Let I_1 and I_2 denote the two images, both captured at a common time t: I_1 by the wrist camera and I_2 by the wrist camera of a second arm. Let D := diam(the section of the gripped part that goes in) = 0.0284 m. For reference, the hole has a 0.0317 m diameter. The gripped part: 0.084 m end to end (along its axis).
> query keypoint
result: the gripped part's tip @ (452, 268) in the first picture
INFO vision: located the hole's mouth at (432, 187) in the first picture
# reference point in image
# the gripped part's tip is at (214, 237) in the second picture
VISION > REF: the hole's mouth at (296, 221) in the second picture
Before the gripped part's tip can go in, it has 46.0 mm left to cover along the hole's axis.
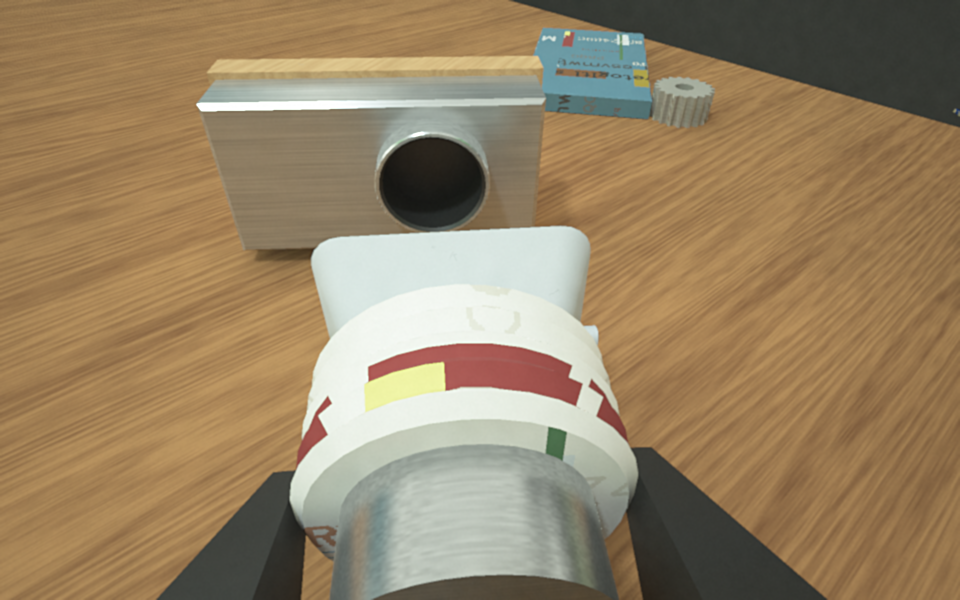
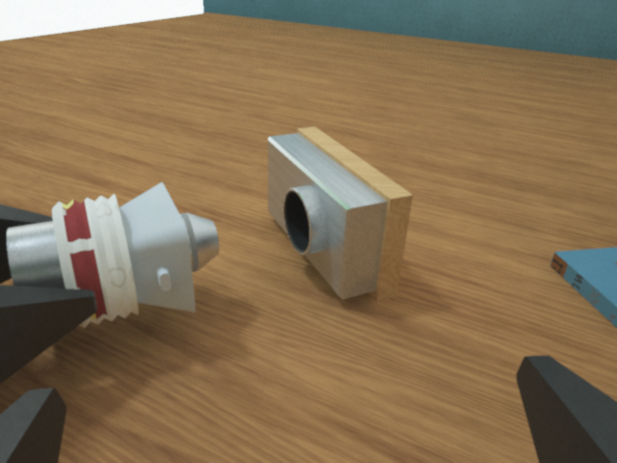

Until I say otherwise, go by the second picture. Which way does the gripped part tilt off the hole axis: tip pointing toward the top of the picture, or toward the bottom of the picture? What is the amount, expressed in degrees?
0 degrees

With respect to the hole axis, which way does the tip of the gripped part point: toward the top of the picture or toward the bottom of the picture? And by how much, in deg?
0 degrees

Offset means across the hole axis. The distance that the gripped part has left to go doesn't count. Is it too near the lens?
Yes

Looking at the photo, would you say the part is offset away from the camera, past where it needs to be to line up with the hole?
No
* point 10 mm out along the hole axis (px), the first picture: (433, 203)
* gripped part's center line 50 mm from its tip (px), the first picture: (463, 433)
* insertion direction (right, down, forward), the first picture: [-0.07, -0.65, 0.76]
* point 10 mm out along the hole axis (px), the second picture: (278, 225)
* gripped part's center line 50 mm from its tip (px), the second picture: (105, 258)
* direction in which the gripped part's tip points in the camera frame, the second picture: [0.90, -0.18, 0.39]
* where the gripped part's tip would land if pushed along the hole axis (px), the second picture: (299, 221)
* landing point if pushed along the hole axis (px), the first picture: (447, 179)
